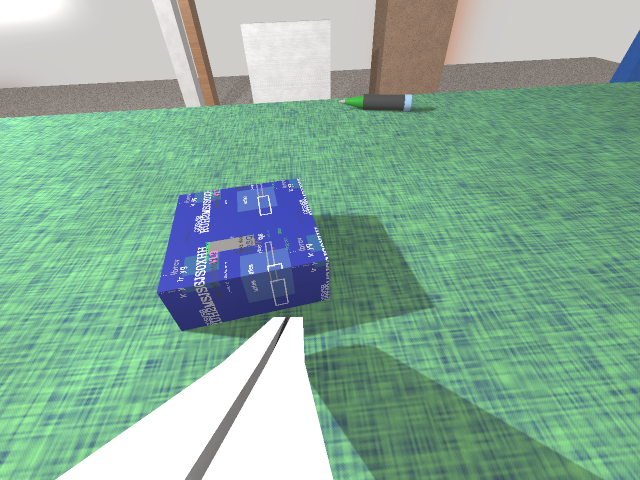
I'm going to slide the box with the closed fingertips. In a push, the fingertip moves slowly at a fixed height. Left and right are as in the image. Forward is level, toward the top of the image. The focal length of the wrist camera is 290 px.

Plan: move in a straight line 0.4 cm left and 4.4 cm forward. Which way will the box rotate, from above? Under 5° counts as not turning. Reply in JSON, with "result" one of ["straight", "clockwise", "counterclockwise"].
{"result": "counterclockwise"}

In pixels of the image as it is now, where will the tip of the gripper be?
[287, 261]

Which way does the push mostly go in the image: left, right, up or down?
up

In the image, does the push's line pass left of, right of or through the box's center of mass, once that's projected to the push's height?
Right of it

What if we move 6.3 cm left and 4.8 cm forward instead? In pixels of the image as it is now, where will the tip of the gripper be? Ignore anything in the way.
[184, 258]
